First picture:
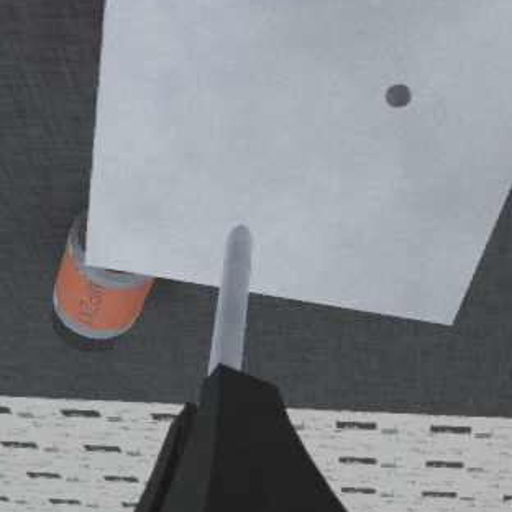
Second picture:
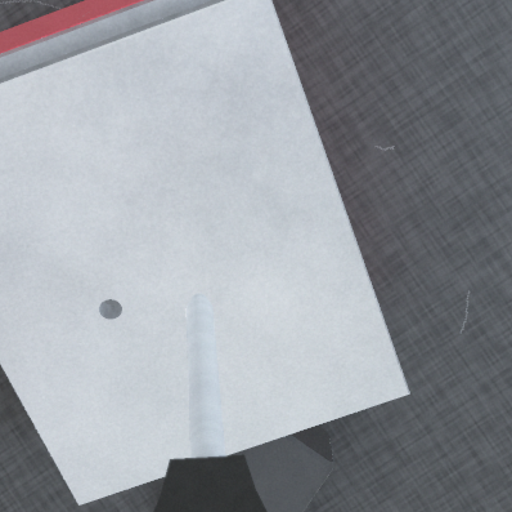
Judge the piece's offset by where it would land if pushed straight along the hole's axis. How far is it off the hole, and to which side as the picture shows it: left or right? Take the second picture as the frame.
16.6 mm to the right
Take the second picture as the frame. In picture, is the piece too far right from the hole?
Yes
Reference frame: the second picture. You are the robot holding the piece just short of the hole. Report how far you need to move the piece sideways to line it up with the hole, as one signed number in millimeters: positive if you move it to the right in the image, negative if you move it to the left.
-16.6 mm
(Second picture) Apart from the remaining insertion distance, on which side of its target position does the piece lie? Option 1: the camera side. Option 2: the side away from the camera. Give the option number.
1
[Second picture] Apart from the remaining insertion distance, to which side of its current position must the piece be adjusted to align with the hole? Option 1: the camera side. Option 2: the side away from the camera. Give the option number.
2
